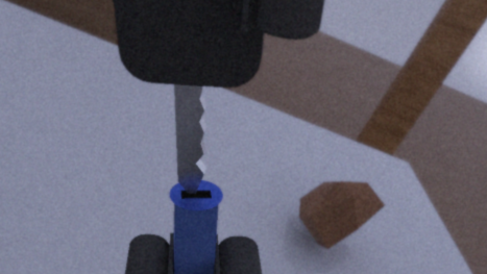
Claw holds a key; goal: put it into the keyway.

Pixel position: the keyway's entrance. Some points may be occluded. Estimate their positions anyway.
[196, 194]
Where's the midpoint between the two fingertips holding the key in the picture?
[188, 10]
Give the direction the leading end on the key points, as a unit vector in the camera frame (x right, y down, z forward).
[0.03, 0.78, 0.62]
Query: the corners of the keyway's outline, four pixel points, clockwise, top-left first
[180, 190], [210, 190], [211, 198], [181, 198]
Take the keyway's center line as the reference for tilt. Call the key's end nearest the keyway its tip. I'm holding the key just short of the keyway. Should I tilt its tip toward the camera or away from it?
Toward the camera.
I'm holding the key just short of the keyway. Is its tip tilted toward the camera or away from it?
Away from the camera.
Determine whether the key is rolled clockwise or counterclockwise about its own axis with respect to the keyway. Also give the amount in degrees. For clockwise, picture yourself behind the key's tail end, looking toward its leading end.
13° clockwise
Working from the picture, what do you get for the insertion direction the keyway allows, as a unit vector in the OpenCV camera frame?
[-0.01, 0.80, 0.60]
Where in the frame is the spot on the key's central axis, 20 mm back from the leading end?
[191, 112]
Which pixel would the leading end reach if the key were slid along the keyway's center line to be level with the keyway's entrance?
[192, 190]
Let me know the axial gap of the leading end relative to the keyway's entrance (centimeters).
0.02
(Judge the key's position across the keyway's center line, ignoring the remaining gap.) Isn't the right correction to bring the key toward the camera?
Yes
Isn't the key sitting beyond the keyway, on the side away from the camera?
Yes
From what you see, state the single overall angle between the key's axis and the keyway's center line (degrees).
3
